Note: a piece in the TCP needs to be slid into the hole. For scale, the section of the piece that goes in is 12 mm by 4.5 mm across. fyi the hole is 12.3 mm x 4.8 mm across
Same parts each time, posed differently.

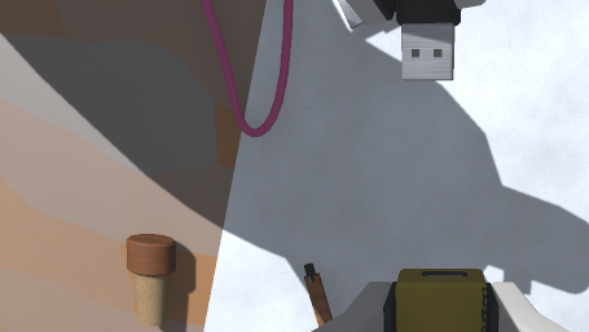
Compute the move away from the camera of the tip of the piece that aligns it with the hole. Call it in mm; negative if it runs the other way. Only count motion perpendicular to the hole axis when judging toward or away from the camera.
0
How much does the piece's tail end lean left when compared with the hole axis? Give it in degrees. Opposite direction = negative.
-1
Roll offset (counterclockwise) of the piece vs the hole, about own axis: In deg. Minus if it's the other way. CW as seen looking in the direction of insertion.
-8
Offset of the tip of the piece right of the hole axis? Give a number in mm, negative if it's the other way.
-4
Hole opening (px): (444, 273)
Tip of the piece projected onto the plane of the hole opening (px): (428, 274)

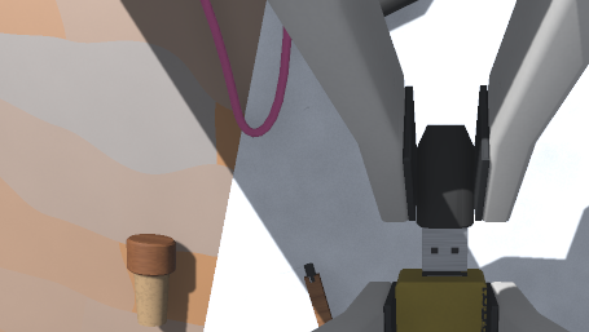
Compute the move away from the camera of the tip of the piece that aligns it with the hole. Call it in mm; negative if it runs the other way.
0
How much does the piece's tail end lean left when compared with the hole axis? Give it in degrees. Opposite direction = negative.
0
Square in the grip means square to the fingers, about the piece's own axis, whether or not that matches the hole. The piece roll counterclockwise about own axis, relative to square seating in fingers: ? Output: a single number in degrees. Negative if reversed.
0
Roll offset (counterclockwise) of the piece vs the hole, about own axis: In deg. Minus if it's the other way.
0
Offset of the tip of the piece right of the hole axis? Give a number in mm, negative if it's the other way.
0
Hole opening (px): (444, 273)
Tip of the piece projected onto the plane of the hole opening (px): (444, 273)

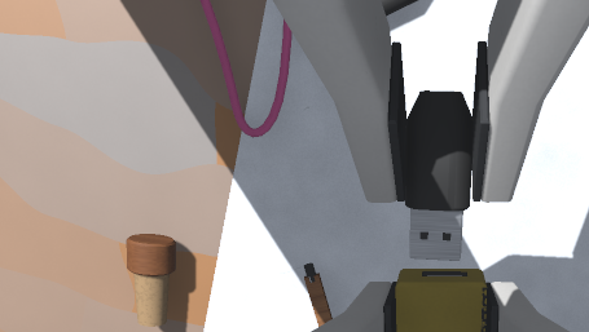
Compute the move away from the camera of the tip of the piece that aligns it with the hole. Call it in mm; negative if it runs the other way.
+15
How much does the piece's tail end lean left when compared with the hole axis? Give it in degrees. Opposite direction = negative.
-2
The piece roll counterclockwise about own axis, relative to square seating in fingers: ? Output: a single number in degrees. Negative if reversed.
-5
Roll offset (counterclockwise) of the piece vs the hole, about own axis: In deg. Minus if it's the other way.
-5
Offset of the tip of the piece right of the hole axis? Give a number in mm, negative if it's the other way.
-2
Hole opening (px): (444, 273)
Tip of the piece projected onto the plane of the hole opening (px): (435, 290)

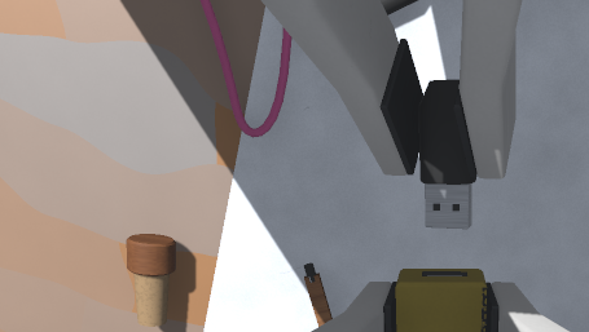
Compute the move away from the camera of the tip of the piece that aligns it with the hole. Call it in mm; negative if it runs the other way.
-6
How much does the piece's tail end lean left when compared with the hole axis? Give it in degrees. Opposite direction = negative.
+1
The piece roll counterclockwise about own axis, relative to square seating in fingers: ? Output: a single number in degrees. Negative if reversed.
0
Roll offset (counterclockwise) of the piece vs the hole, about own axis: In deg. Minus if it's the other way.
-16
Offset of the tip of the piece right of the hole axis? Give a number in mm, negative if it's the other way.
+1
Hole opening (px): (444, 273)
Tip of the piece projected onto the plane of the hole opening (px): (448, 268)

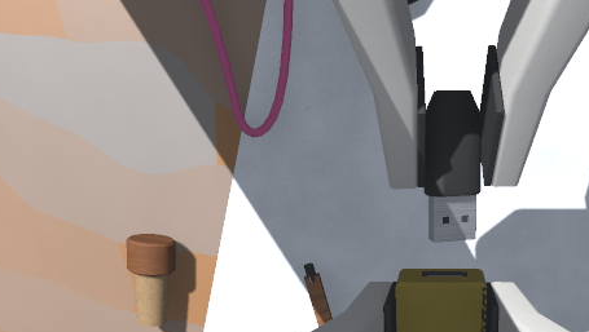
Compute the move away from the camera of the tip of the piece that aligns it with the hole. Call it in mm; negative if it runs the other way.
-2
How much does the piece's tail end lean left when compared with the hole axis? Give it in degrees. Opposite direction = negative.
+1
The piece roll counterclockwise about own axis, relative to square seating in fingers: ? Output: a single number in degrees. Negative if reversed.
+16
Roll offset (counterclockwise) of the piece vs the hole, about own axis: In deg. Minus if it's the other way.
+20
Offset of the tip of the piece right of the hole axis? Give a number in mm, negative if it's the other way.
+2
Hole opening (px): (444, 273)
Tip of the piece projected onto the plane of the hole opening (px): (451, 272)

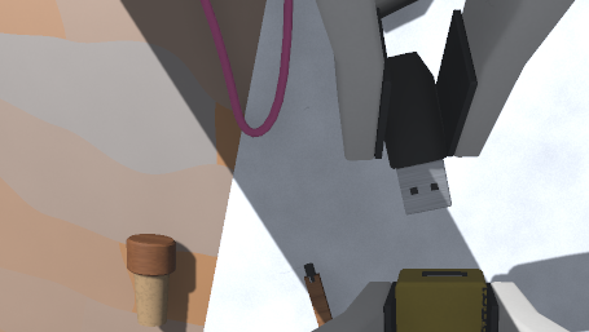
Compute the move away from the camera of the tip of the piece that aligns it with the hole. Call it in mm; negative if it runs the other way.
0
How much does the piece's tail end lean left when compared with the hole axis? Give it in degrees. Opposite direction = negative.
+11
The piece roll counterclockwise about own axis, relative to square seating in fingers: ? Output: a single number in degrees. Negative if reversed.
-16
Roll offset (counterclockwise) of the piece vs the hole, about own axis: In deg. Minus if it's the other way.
-1
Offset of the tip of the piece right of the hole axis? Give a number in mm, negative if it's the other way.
-4
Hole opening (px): (444, 273)
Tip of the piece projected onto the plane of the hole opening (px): (429, 273)

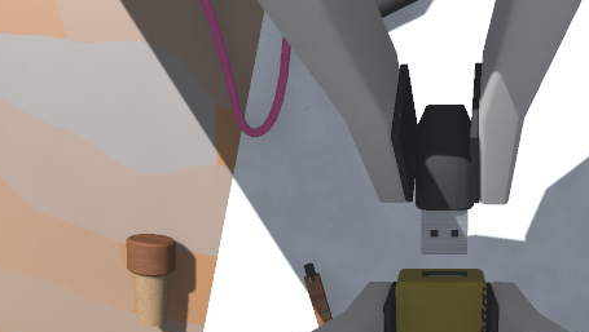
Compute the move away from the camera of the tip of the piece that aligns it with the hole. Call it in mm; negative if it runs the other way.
0
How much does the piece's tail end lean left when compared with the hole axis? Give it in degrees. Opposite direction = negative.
0
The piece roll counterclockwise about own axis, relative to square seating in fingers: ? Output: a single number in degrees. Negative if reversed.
+6
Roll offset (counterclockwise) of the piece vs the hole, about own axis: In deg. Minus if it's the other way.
0
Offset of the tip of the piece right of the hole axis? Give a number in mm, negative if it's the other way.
0
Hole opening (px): (444, 273)
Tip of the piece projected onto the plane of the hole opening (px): (444, 273)

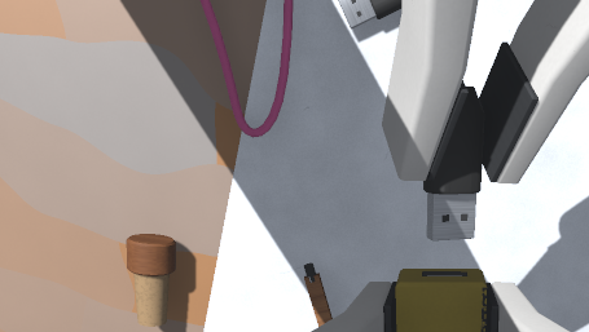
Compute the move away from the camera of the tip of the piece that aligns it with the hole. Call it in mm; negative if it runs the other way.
+1
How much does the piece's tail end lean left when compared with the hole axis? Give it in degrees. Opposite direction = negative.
-1
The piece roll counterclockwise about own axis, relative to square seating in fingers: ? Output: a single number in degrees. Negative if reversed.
0
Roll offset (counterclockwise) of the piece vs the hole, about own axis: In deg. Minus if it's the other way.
+24
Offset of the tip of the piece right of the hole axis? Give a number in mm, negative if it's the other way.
+1
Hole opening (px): (444, 273)
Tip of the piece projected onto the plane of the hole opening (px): (450, 274)
